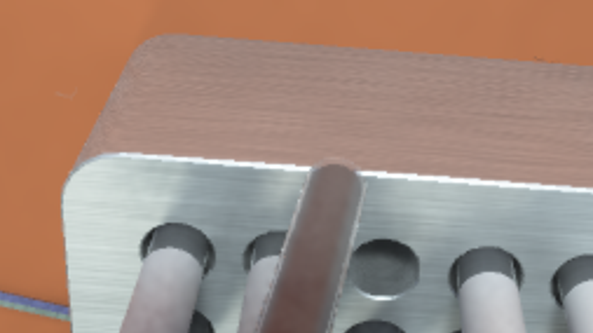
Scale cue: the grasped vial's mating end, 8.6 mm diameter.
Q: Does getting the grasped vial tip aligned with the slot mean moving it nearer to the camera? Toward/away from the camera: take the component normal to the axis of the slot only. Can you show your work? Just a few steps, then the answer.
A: Tip at (337, 180), slot at (383, 269)
Gap along the axis ≈ 0.7 mm
Pushed straight in, it lands at (337, 177)
Its miss has a component of 90.1 px nearer to the camera
Scale that way ≈ 5.75 px/mm
Offset = 90.1 / 5.75 = 15.7 mm
=> no
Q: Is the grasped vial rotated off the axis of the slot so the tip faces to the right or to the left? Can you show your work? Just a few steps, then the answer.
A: Tip at (337, 180)
20 mm back along its center line: (310, 271)
If it were straight, that would be at (330, 267)
The difference has a component of 19.9 px to the left
At about 8.16 px/mm, that's 19.9 / 8.16 = 2.4 mm
Its rear end leans asin(2.4 / 20) = 7° that way, so its tip points to the right
=> right
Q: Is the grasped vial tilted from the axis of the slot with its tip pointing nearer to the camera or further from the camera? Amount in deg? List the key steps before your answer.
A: Tip at (337, 180)
20 mm back along its center line: (310, 271)
If it were straight, that would be at (330, 267)
The difference has a component of 5.9 px further from the camera
At about 6.57 px/mm, that's 5.9 / 6.57 = 0.9 mm
Its rear end leans asin(0.9 / 20) = 3° that way, so its tip points nearer to the camera
=> nearer, 3°
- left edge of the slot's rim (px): (347, 268)
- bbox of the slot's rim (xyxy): [347, 240, 419, 298]
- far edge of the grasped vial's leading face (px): (337, 202)
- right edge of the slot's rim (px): (419, 271)
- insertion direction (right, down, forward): [0.03, -0.49, 0.87]
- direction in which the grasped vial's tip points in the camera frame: [0.15, -0.52, 0.84]
